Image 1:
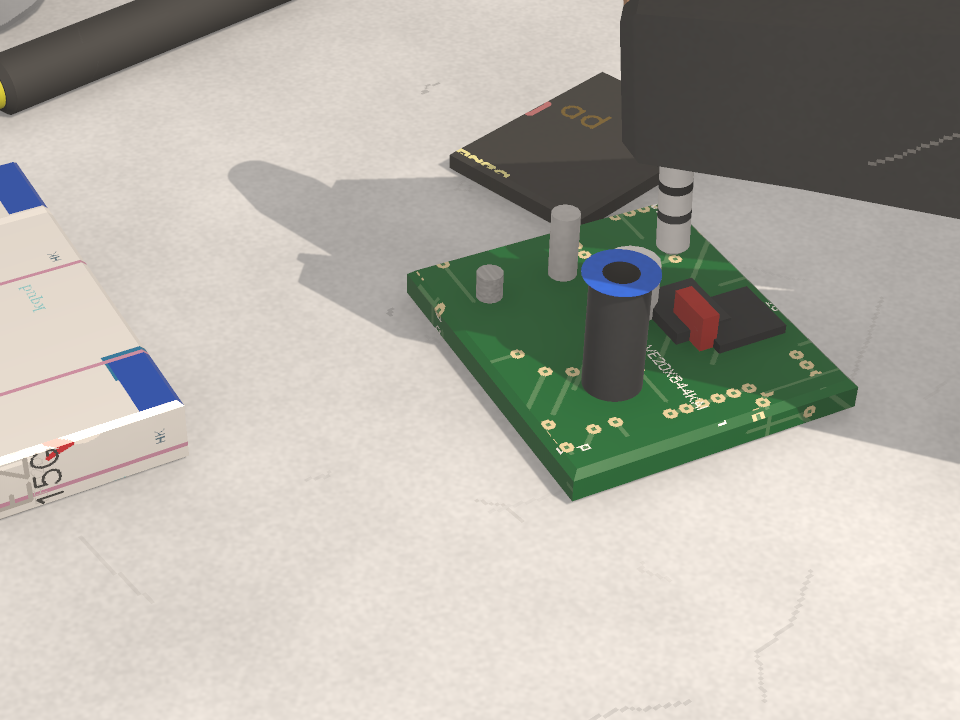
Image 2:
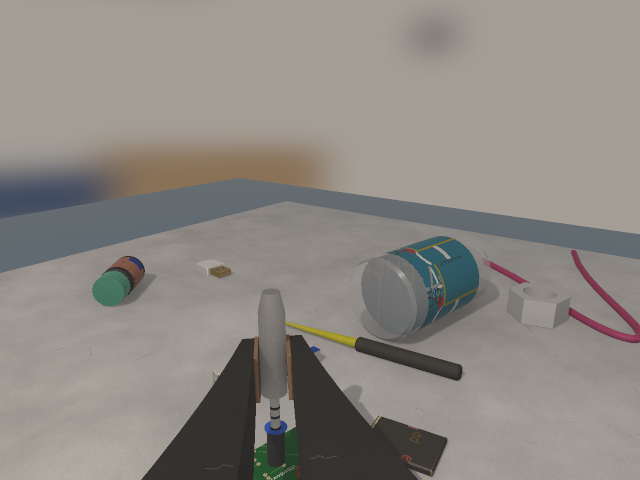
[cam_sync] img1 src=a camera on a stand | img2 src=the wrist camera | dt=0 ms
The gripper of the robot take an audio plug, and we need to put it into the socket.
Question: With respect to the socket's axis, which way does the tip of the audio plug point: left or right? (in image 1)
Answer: right
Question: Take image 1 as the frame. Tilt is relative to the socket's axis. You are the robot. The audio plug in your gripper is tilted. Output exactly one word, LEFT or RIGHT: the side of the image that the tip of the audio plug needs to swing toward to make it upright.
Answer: LEFT
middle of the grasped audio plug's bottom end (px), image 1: [672, 247]
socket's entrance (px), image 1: [621, 272]
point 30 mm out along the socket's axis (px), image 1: [643, 21]
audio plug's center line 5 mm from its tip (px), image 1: [674, 208]
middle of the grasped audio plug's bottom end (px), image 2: [275, 426]
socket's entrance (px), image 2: [275, 427]
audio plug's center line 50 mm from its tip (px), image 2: [270, 295]
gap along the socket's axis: 4.0 mm
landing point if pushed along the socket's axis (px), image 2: [275, 436]
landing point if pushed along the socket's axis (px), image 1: [669, 279]
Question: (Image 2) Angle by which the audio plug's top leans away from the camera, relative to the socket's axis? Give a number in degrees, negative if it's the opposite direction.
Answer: 2
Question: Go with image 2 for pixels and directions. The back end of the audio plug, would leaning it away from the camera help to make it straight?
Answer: No
